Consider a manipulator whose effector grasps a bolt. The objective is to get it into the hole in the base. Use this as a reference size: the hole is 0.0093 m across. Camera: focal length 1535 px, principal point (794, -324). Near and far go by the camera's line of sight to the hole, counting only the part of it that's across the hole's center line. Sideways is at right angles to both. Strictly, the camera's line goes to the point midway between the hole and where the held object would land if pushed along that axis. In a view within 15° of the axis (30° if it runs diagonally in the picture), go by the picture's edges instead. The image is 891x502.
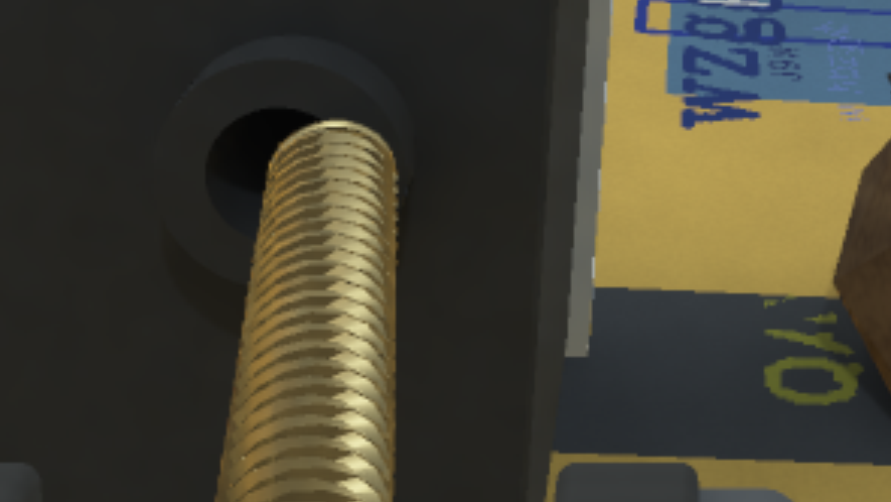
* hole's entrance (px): (280, 176)
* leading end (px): (332, 172)
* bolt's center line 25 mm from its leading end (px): (308, 460)
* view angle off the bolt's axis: 31.4 deg
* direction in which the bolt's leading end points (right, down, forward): [-0.24, -0.24, 0.94]

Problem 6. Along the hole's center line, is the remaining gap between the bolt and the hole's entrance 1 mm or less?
yes
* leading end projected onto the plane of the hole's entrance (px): (335, 166)

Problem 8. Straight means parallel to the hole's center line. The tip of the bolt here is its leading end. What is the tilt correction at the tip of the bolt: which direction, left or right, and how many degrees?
Right, 10.9°

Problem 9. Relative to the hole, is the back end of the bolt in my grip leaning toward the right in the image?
Yes

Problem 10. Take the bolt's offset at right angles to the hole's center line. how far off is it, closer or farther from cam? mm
closer, 2.1 mm

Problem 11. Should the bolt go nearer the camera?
No
